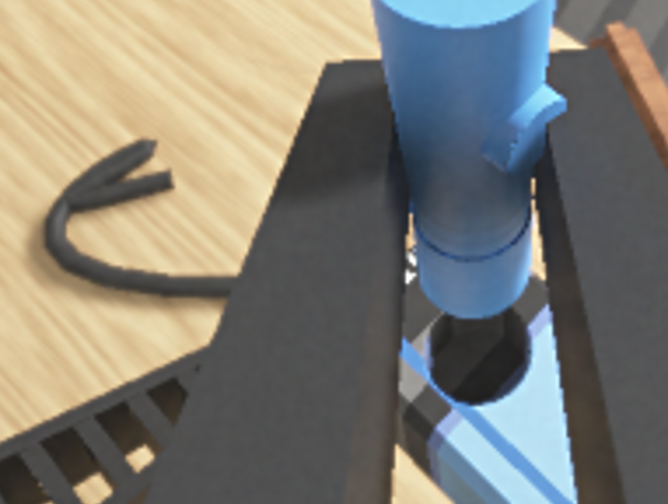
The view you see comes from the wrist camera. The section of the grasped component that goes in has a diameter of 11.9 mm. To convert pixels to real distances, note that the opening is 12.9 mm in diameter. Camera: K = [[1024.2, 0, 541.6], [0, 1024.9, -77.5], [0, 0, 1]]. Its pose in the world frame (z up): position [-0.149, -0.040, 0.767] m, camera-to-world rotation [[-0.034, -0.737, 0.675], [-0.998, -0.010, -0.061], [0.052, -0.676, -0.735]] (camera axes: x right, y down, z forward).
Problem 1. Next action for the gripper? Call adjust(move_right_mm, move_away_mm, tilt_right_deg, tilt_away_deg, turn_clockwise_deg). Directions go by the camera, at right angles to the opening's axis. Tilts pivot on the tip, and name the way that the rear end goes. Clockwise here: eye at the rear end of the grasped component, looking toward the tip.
adjust(0.0, 0.0, 0, 0, 0)
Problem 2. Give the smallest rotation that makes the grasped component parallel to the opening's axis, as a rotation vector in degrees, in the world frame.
[0, 0, 0]
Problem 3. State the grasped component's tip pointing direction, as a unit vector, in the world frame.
[-0.03, -0.02, -1.00]
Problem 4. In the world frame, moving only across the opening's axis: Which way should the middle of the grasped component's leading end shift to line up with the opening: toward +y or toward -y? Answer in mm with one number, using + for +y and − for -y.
0
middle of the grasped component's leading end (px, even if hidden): (474, 265)
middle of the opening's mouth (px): (477, 349)
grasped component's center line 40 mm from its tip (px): (464, 27)
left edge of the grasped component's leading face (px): (420, 269)
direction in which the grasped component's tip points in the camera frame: [-0.03, 0.70, 0.72]
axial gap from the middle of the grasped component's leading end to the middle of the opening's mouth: 22 mm
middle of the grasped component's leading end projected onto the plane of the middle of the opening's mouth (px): (477, 349)
